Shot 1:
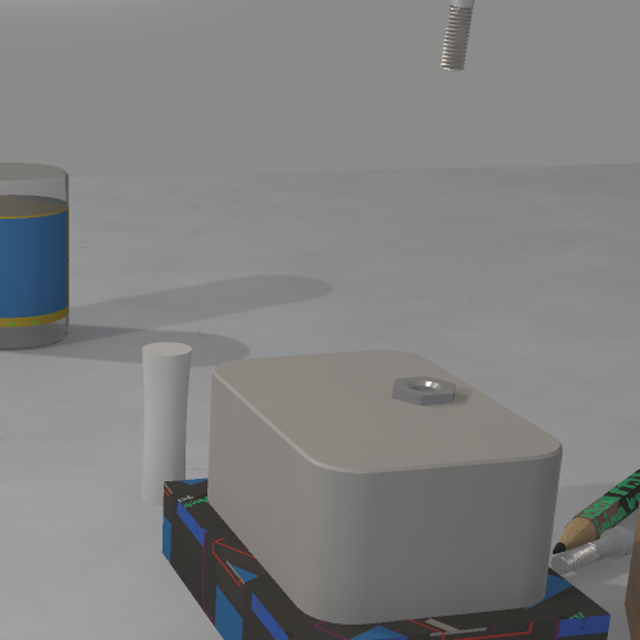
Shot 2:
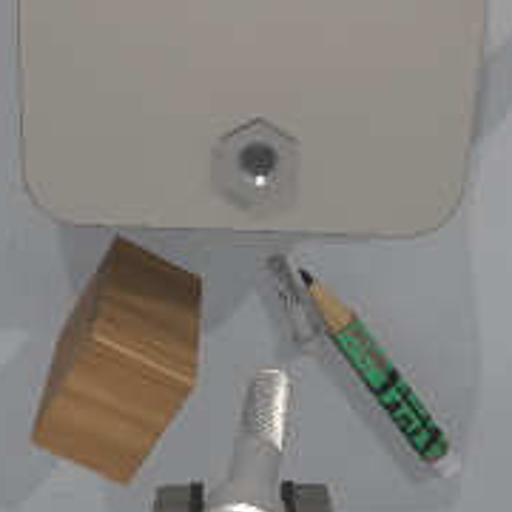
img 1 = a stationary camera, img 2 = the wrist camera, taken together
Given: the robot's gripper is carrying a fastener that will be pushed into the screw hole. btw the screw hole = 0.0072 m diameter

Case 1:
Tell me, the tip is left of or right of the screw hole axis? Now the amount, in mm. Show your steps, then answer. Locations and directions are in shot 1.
Tip at (452, 68), screw hole at (424, 385)
Gap along the axis ≈ 83.1 mm
Pushed straight in, it lands at (424, 385)
Its miss has a component of 0.1 px right
Scale that way ≈ 3.84 px/mm
Offset = 0.1 / 3.84 = 0.0 mm
So: 0.0 mm
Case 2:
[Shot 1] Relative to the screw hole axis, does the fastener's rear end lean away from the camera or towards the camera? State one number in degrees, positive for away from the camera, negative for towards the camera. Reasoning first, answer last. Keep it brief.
If it were straight, the fastener would be seen about 85° from end-on
It's seen about 77° from end-on
Its rear end leans 85 - 77 = 8° towards the camera, so its tip points away from the camera
So: -8
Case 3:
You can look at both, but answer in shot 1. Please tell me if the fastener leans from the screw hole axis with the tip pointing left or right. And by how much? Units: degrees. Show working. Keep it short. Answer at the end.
Tip at (452, 68)
10 mm back along its center line: (458, 27)
If it were straight, that would be at (455, 26)
The difference has a component of 2.6 px right
At about 4.2 px/mm, that's 2.6 / 4.2 = 0.6 mm
Its rear end leans asin(0.6 / 10) = 3° that way, so its tip points left
So: Left, 3 deg
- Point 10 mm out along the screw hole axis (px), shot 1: (427, 350)
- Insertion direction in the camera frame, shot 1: [0.01, 0.94, 0.34]
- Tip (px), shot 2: (271, 386)
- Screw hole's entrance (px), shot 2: (257, 163)
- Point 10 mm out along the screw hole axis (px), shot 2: (258, 181)
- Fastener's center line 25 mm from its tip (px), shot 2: (246, 504)
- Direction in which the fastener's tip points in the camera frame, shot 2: [0.12, -0.45, 0.88]
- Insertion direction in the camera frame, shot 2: [-0.02, -0.47, 0.88]
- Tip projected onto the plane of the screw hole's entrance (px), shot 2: (258, 163)
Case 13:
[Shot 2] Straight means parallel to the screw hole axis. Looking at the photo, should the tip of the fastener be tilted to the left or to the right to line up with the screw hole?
To the left.
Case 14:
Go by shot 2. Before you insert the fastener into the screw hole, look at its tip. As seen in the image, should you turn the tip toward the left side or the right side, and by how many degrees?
The left side, 8 degrees
